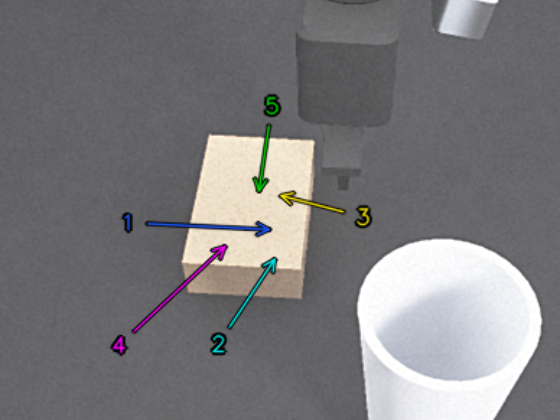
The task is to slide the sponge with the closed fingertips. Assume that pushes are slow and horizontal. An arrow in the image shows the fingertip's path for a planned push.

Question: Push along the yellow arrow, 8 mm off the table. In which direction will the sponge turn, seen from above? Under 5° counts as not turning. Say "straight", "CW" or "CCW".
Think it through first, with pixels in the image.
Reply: The push goes from [343, 211] to [281, 195].
In the image, it goes mostly left.
The center of mass is at [253, 213]. Projected to the push's height, it's at [254, 218].
The push's line passes above the center of mass.
Pushing left, above the center of mass, turns it counterclockwise.
Answer: CCW
